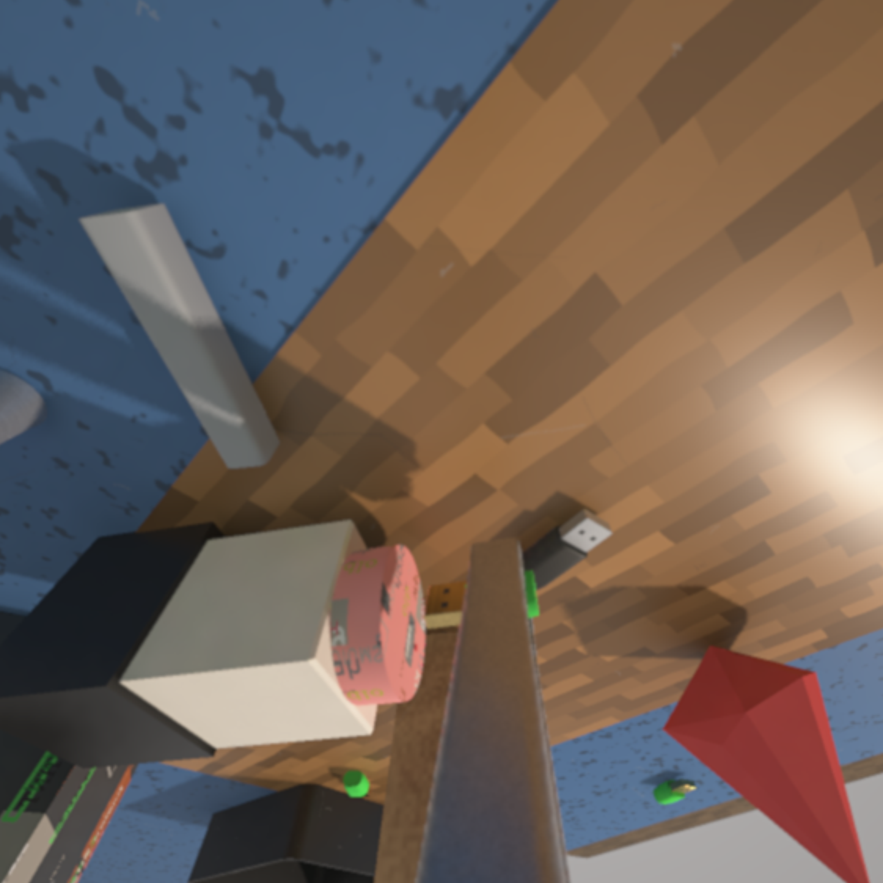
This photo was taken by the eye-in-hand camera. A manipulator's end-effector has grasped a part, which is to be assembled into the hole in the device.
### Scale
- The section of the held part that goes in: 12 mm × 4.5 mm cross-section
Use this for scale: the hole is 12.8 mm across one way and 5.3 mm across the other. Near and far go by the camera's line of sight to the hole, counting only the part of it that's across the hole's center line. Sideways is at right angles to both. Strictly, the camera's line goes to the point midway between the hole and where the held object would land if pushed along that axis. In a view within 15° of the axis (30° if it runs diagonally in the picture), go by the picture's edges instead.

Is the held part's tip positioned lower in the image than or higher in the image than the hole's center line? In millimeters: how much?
8 mm higher

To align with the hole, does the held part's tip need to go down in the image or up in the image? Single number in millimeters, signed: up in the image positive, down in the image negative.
-8

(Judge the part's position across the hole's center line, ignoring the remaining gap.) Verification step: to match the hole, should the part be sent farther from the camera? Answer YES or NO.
YES

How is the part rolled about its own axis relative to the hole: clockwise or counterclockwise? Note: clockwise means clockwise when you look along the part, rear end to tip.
clockwise

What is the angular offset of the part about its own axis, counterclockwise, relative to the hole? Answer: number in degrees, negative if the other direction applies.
-13

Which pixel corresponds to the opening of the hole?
(410, 638)

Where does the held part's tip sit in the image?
(427, 606)

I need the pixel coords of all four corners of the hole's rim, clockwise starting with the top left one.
(410, 614), (414, 623), (410, 664), (405, 655)

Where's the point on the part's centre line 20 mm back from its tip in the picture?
(497, 597)

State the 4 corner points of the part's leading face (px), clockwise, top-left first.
(428, 585), (432, 596), (426, 629), (422, 616)

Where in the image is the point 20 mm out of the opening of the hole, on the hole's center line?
(475, 631)

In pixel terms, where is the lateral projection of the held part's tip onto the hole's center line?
(439, 635)

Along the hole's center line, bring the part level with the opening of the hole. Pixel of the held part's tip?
(396, 610)
